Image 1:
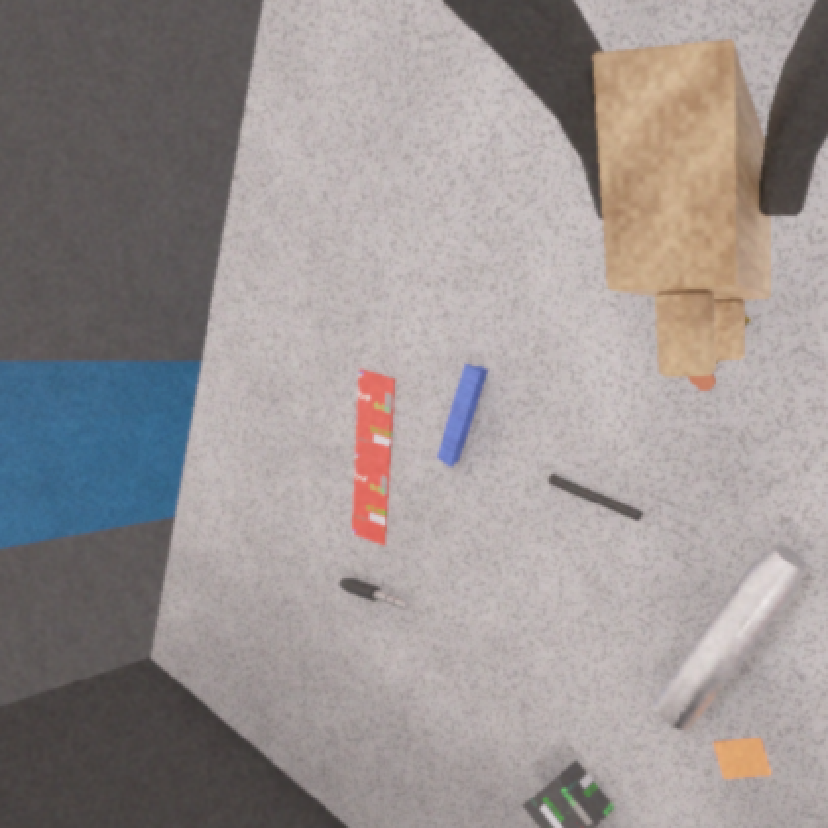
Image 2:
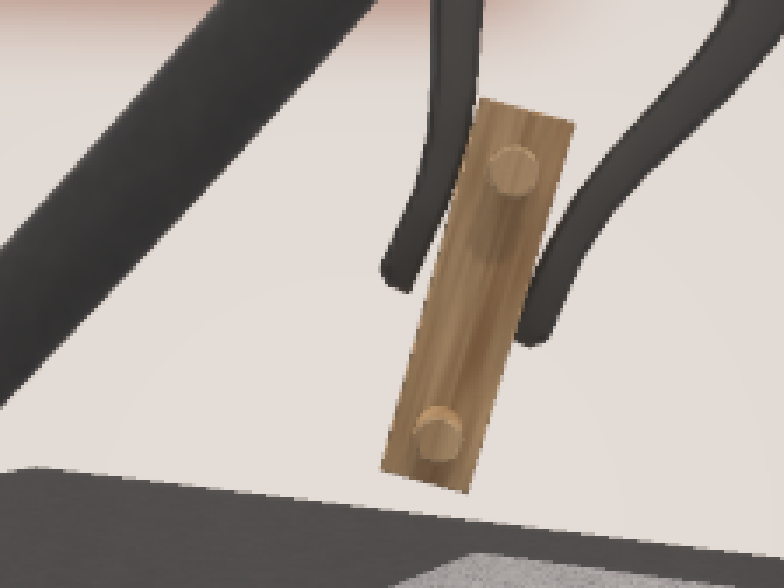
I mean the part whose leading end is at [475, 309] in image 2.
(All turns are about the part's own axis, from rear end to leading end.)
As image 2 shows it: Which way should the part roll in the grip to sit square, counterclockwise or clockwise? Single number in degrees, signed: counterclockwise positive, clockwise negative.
-8

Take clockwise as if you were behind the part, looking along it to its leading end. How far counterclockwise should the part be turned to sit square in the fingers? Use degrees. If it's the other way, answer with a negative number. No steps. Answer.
8

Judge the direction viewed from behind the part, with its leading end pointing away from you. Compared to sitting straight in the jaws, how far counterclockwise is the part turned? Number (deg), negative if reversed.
-8

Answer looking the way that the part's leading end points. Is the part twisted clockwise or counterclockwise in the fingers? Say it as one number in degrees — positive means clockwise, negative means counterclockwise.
8
